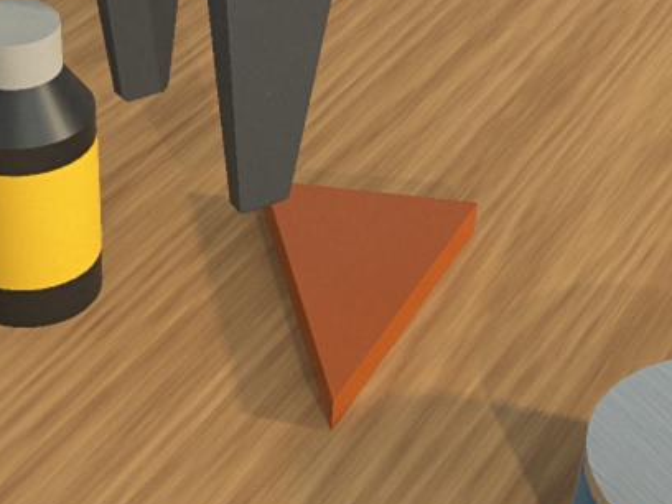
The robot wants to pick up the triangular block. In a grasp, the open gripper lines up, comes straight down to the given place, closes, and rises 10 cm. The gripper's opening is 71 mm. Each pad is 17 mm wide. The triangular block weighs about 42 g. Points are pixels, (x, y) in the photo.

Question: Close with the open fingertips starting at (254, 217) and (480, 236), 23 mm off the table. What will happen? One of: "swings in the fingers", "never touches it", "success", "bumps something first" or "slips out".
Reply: never touches it
